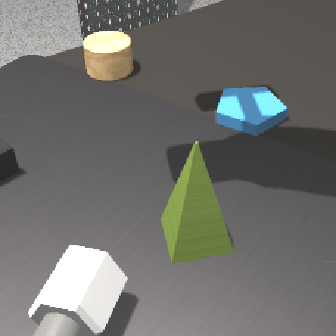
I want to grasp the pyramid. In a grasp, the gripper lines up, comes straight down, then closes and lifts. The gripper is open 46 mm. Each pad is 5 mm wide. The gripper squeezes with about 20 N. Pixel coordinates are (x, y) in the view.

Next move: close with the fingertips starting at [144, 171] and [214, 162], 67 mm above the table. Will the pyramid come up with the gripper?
Yes
